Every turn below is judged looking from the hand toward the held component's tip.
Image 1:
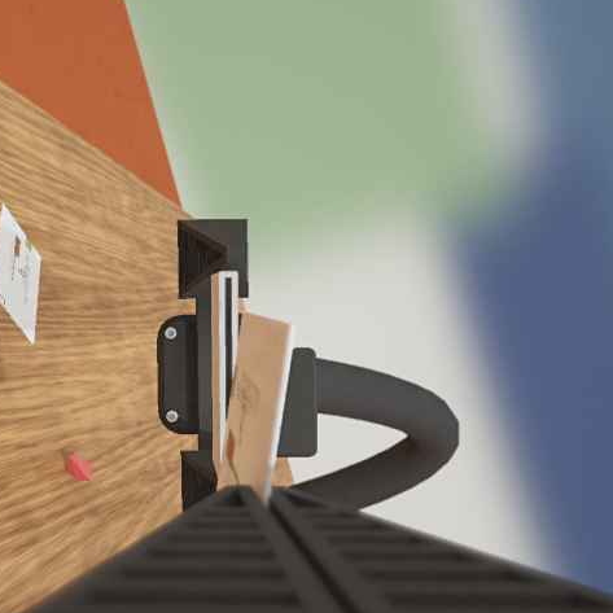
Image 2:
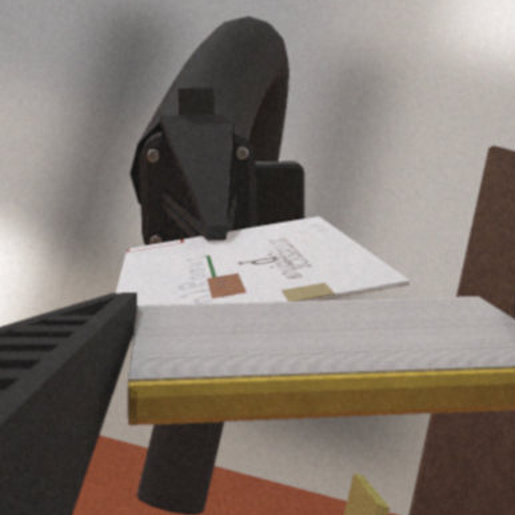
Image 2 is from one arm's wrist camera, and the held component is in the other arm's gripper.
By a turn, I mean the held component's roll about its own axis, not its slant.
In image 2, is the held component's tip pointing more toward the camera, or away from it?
Toward
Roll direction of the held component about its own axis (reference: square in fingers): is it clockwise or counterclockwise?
Clockwise
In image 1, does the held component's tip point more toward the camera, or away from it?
Away
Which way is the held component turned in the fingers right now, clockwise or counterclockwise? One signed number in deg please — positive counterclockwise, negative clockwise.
-7
